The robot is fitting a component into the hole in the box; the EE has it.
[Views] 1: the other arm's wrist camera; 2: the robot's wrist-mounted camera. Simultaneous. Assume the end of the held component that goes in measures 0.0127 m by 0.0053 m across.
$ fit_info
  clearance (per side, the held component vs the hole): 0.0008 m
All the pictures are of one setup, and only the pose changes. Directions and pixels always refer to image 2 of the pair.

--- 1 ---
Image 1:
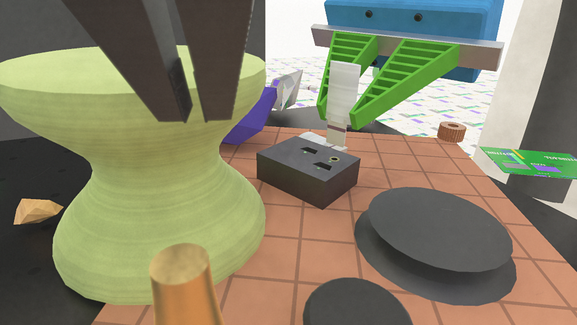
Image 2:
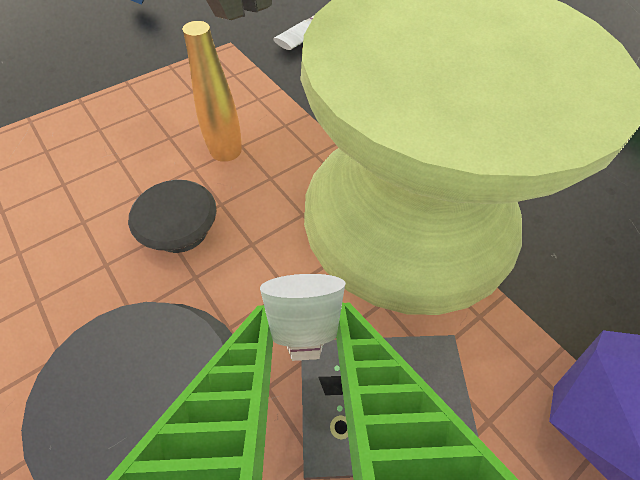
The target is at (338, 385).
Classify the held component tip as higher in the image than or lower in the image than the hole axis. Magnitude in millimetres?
Higher, 5.5 mm

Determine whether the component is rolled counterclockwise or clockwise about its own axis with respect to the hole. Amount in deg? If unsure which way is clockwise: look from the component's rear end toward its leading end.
Counterclockwise, 2°

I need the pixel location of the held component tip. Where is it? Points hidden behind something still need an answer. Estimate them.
(305, 352)

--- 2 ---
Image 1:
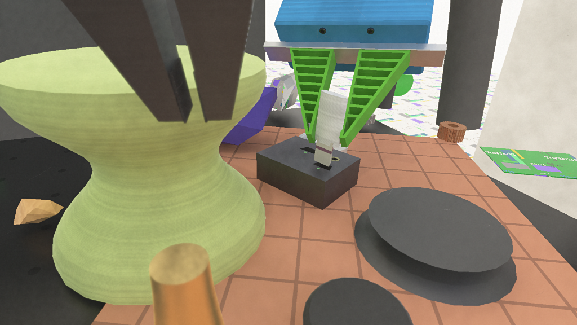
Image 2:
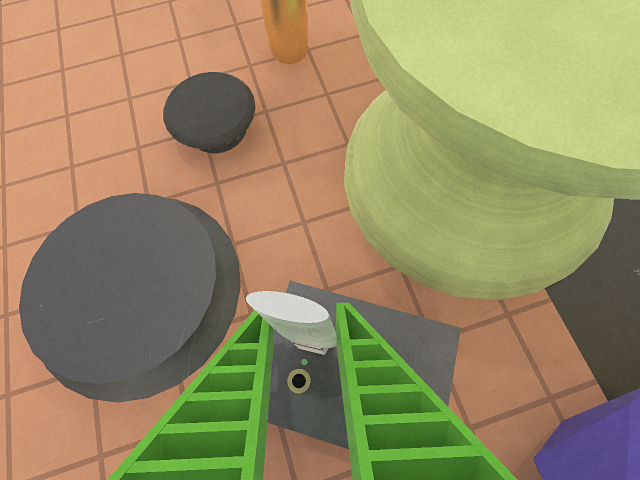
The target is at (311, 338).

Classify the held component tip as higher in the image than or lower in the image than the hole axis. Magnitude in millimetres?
Lower, 2.1 mm

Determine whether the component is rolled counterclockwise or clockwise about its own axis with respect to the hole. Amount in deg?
Counterclockwise, 2°

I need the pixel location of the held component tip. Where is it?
(313, 344)

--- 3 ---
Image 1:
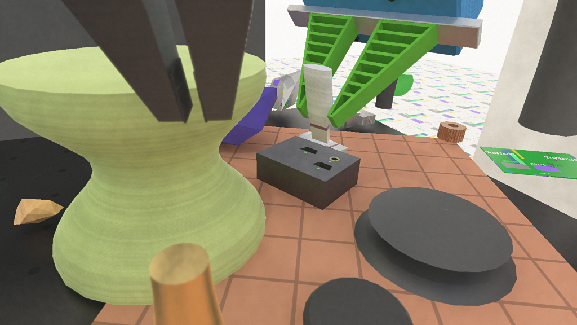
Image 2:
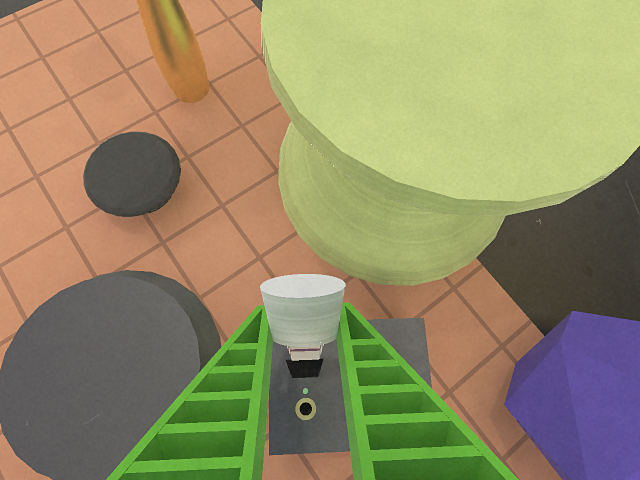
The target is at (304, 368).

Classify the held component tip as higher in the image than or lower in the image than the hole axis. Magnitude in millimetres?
Higher, 5.0 mm

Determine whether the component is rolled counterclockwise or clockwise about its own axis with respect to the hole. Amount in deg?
0°

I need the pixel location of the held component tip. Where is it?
(305, 352)
